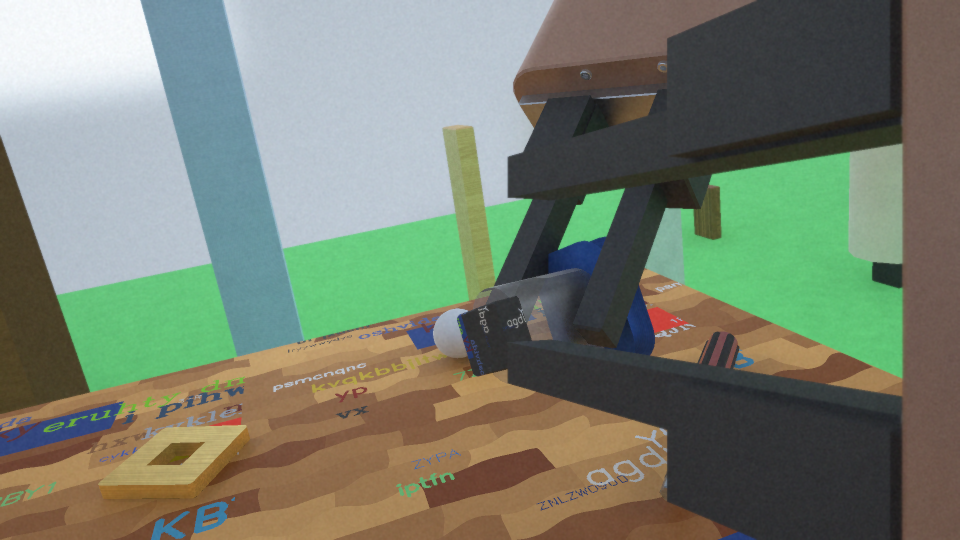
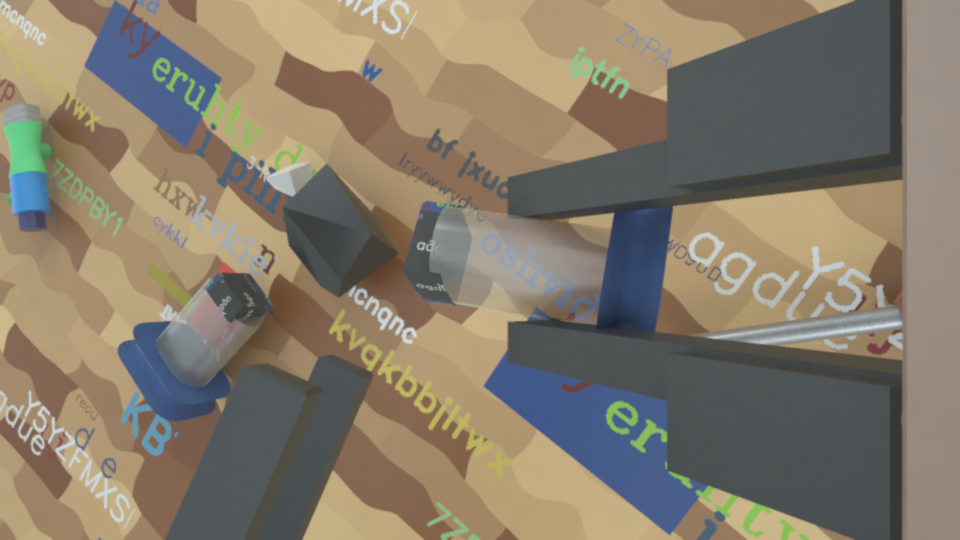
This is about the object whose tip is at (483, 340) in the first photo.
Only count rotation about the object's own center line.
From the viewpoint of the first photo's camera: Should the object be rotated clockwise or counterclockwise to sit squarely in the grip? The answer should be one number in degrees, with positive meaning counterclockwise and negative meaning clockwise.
-23
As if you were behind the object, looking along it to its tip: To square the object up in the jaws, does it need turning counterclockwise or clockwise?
Counterclockwise
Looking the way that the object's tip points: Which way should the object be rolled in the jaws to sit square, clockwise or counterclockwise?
Counterclockwise
